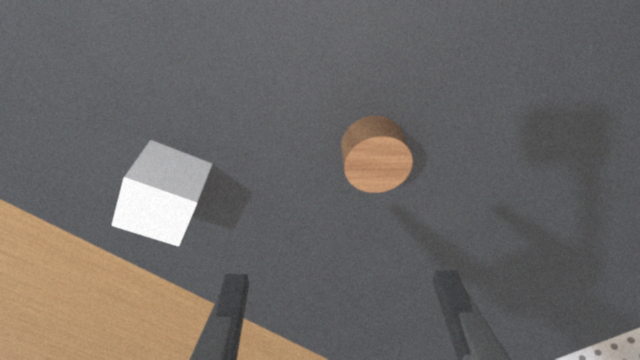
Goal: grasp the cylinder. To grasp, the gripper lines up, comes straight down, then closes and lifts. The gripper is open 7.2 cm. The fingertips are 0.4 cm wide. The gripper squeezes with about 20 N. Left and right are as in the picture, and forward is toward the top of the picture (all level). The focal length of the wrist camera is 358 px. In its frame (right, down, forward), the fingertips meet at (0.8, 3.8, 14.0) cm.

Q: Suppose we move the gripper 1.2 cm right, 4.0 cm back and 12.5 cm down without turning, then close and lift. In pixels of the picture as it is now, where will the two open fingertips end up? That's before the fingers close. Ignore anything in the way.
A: (295, 174) and (393, 172)

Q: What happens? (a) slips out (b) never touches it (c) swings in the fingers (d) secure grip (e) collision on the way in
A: e

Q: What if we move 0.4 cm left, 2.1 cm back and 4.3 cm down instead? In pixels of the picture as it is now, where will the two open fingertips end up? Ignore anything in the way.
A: (256, 236) and (395, 234)

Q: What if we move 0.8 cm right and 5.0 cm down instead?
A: (278, 196) and (421, 194)
